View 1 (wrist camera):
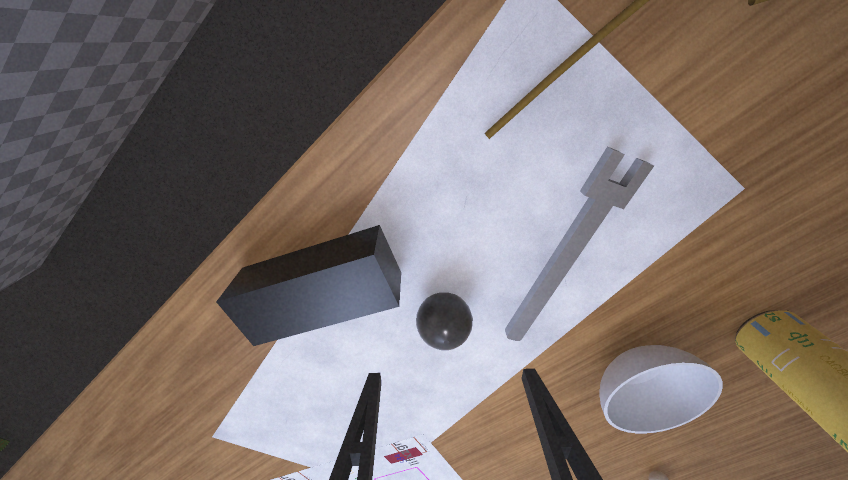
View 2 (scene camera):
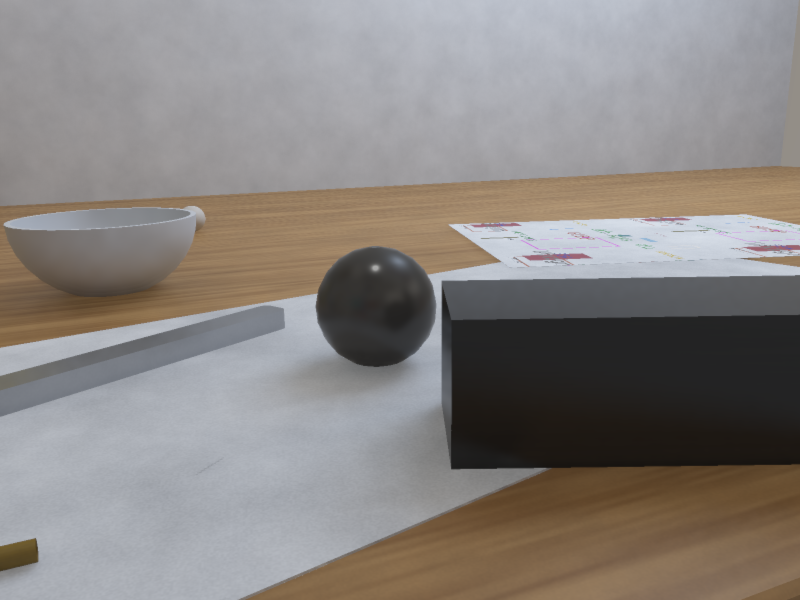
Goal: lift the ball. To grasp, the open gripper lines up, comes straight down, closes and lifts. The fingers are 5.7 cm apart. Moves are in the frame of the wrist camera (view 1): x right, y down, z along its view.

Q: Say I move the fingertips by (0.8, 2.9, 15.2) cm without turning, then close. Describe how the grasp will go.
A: A finger catches its edge, and pushes it aside.

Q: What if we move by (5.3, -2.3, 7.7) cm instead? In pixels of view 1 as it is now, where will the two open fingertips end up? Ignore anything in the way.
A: (480, 291) and (571, 289)

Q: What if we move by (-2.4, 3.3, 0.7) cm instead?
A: (326, 449) and (460, 445)
